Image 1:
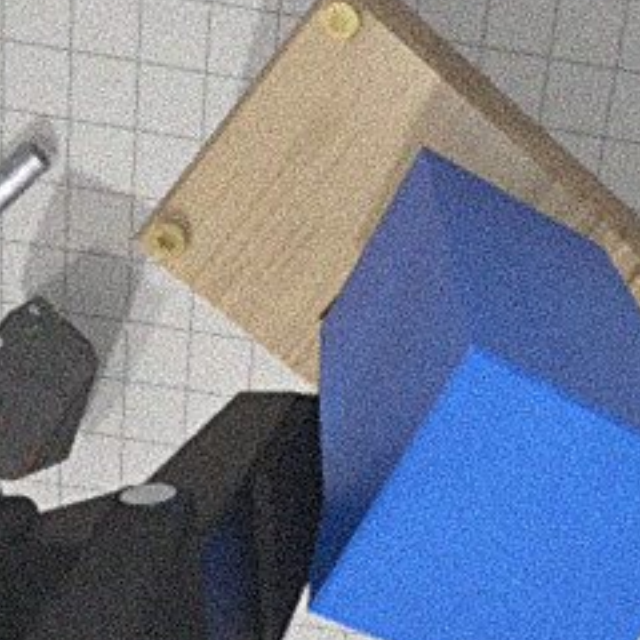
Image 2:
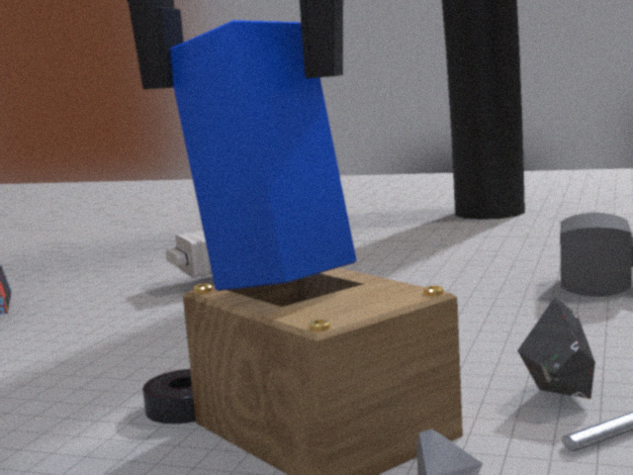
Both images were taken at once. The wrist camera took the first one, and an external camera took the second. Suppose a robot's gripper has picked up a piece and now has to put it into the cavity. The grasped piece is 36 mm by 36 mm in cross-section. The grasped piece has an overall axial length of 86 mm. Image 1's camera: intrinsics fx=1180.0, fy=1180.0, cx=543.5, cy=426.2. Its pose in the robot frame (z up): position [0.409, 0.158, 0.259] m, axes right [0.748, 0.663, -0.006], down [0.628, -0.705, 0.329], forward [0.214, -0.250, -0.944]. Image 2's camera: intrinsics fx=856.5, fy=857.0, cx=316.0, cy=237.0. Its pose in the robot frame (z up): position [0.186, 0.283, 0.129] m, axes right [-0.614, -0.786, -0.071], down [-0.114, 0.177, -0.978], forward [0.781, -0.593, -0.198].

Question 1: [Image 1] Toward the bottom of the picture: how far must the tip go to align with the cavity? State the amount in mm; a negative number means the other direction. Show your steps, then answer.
Tip at (462, 284), cavity at (460, 309)
Gap along the axis ≈ 5.1 mm
Pushed straight in, it lands at (464, 278)
Its miss has a component of 31.0 px toward the top of the picture
Scale that way ≈ 5.48 px/mm
Offset = 31.0 / 5.48 = 5.7 mm
Answer: 5.7
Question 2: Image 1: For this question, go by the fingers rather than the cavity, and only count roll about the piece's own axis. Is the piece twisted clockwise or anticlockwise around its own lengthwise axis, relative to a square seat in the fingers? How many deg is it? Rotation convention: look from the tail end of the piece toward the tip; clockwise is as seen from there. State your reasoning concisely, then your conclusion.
Across its tip, its midline runs from (373, 237) to (545, 328)
Square in the fingers, that would run from (361, 288) to (560, 281)
So it's rolled about 31° clockwise
Answer: clockwise, 31°
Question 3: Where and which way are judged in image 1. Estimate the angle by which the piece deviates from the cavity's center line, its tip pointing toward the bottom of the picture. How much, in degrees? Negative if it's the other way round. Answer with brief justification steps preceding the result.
Tip at (462, 284)
50 mm back along its center line: (494, 409)
If it were straight, that would be at (435, 365)
The difference has a component of 46.2 px toward the bottom of the picture
At about 7.05 px/mm, that's 46.2 / 7.05 = 6.6 mm
Its tail end leans asin(6.6 / 50) = 8° that way, so its tip points toward the top of the picture
Answer: -8
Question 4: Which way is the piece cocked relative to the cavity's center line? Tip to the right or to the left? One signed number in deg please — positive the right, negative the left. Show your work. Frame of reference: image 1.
Tip at (462, 284)
50 mm back along its center line: (494, 409)
If it were straight, that would be at (435, 365)
The difference has a component of 57.3 px to the right
At about 7.37 px/mm, that's 57.3 / 7.37 = 7.8 mm
Its tail end leans asin(7.8 / 50) = 9° that way, so its tip points to the left
Answer: -9
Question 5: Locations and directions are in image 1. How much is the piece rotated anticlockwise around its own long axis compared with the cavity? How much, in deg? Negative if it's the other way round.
10
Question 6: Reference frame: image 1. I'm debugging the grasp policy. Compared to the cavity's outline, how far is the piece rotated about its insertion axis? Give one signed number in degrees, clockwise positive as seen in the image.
-10°
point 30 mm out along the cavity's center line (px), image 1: (446, 354)
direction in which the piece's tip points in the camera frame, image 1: [-0.15, -0.45, 0.88]
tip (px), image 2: (286, 277)
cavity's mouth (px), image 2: (293, 286)
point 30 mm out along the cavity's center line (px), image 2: (286, 204)
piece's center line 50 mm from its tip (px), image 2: (258, 137)
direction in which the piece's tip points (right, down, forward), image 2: [0.20, 0.98, 0.04]
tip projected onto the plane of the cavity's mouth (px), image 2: (287, 290)
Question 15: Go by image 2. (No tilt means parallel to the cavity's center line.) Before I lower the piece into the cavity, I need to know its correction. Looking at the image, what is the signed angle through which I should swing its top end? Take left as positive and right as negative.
-7°
